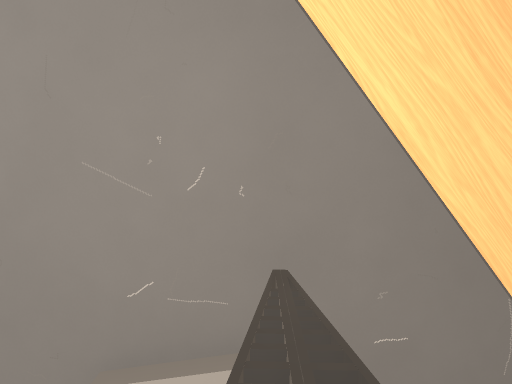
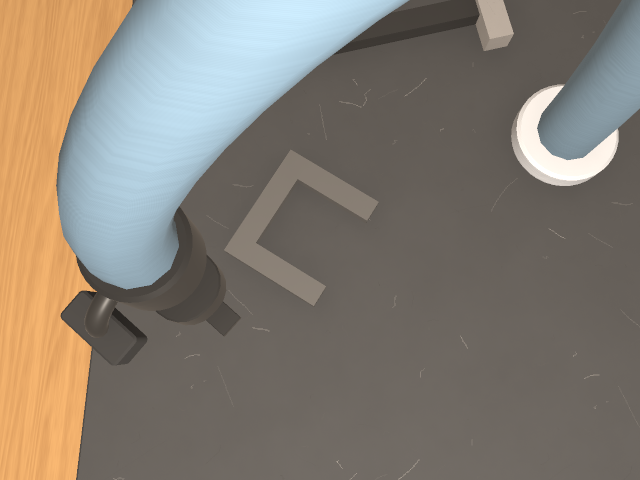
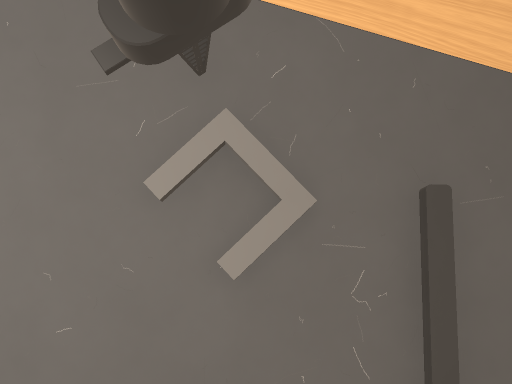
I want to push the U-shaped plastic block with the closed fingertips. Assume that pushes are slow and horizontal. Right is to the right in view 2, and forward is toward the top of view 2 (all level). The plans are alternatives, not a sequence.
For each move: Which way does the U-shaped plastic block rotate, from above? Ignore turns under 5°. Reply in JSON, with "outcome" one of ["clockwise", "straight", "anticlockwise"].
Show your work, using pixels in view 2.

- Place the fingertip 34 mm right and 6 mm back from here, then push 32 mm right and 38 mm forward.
Center of mass: (292, 221)
Path: (231, 292) to (269, 248)
The line of the push goes through the center of mass.
That leaves almost no lever to turn it.
Answer: {"outcome": "straight"}

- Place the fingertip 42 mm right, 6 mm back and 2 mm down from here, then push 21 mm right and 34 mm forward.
Center of mass: (292, 221)
Path: (241, 292) to (267, 254)
Looking along the push, its line passes 4 mm left of the center of mass.
That leaves almost no lever to turn it.
Answer: {"outcome": "straight"}
